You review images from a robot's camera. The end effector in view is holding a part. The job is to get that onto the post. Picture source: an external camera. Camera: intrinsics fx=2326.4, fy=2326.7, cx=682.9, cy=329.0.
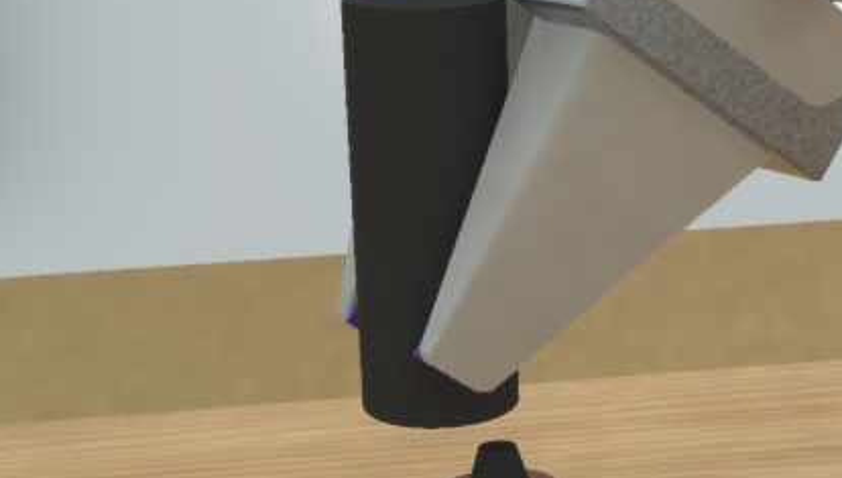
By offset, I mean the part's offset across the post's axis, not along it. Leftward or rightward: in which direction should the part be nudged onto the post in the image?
Rightward
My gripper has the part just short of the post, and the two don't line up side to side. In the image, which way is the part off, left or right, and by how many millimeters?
Left, 6.6 mm
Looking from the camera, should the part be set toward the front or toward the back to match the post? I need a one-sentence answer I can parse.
It should be set toward the front.
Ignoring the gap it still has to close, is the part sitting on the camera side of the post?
No
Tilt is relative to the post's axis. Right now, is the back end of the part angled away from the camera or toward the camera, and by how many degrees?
Toward the camera, 3 degrees
